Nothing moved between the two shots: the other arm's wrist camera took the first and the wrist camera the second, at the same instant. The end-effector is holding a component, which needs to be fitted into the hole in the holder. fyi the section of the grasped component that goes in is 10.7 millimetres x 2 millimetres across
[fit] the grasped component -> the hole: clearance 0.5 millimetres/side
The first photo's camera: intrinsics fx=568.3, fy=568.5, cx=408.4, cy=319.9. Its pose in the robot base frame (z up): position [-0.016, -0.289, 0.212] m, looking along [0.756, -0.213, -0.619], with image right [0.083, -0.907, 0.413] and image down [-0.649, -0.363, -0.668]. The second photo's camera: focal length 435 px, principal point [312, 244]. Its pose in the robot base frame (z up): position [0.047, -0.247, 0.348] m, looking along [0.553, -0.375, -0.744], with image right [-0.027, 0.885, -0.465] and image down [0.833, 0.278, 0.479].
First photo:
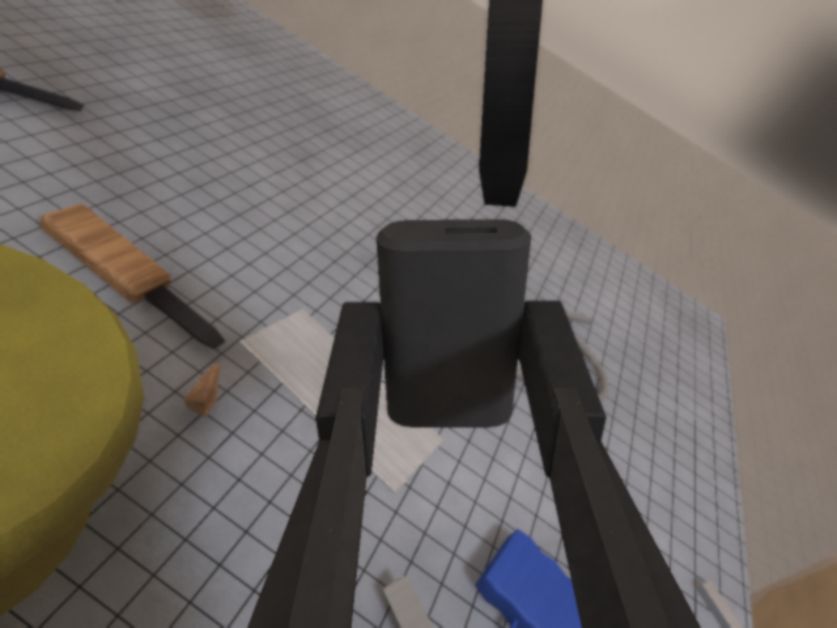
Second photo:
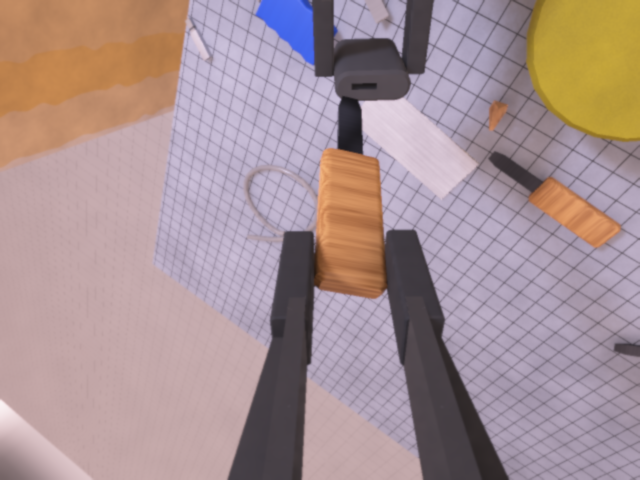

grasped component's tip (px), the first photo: [500, 205]
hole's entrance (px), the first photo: [471, 230]
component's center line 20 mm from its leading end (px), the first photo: [507, 112]
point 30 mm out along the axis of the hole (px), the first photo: [477, 90]
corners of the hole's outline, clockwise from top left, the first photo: [445, 227], [496, 227], [497, 232], [445, 233]
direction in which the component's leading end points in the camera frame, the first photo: [-0.02, 0.92, 0.38]
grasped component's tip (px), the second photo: [349, 98]
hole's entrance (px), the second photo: [364, 86]
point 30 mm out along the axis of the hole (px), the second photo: [368, 112]
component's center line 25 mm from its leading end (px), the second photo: [349, 131]
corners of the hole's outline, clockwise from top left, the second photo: [351, 83], [377, 82], [376, 89], [351, 89]
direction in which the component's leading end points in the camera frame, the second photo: [0.05, -0.78, 0.62]
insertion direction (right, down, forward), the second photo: [0.03, -0.64, 0.77]
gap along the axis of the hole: 4.1 mm
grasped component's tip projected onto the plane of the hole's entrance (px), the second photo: [349, 95]
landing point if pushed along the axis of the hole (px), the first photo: [499, 222]

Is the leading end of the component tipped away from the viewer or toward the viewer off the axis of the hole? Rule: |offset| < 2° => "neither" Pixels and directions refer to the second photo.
toward

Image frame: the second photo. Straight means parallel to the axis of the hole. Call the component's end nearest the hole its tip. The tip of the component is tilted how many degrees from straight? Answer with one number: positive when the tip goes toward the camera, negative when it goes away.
+12°

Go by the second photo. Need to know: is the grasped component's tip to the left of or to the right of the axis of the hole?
left

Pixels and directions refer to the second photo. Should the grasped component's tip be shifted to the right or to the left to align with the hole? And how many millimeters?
7.2 mm right

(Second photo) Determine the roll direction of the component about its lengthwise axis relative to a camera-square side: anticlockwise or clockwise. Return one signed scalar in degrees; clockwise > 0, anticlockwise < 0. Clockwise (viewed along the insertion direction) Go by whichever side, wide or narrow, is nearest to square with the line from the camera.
17

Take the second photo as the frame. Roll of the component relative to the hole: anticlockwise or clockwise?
clockwise

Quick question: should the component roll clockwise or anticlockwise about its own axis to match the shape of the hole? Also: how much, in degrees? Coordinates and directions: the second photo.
16° anticlockwise

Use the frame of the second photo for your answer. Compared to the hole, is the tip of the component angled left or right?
Right.

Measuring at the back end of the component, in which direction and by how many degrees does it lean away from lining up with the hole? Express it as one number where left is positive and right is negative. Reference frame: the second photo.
+4°

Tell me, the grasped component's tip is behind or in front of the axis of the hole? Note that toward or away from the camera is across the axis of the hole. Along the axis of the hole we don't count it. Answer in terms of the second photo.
behind

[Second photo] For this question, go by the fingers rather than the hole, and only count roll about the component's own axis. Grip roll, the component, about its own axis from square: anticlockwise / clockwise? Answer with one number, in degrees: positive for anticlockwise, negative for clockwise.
-16

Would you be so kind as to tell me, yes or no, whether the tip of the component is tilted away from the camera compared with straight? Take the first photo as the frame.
No

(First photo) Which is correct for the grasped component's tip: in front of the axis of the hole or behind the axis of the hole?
behind

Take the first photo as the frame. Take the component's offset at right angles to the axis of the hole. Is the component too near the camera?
No
